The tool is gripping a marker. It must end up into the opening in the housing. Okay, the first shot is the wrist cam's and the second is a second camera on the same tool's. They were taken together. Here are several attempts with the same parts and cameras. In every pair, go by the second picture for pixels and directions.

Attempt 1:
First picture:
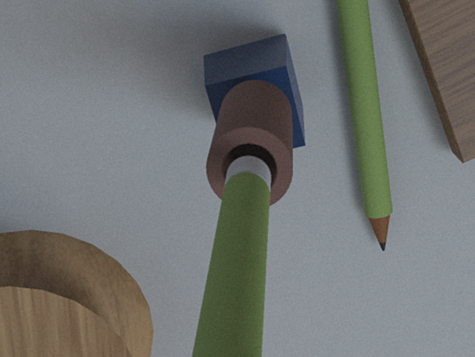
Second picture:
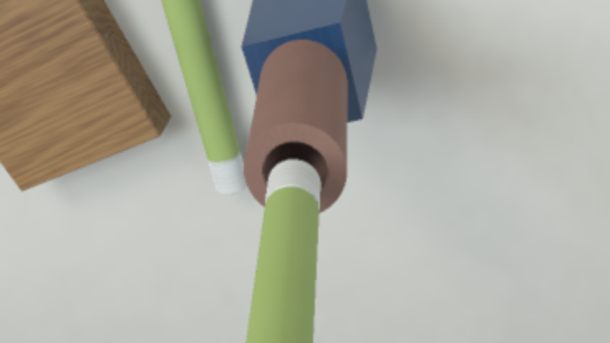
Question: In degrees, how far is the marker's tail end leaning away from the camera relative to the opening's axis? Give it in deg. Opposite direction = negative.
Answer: 0
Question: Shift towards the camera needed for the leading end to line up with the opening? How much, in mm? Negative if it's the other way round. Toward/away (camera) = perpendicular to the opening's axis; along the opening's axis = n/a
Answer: 0
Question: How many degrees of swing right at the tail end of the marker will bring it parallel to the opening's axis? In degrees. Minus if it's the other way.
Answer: 0

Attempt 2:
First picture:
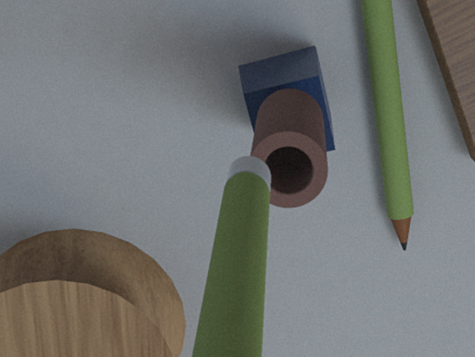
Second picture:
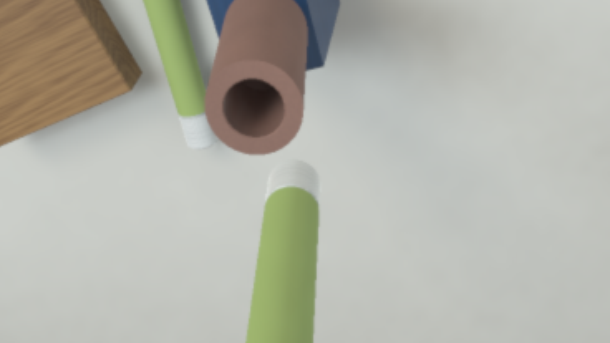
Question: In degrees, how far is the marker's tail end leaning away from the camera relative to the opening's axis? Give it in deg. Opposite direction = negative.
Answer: -1
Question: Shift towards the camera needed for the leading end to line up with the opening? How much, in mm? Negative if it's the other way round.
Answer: 5
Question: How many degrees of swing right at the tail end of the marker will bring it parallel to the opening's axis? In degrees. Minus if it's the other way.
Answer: 1
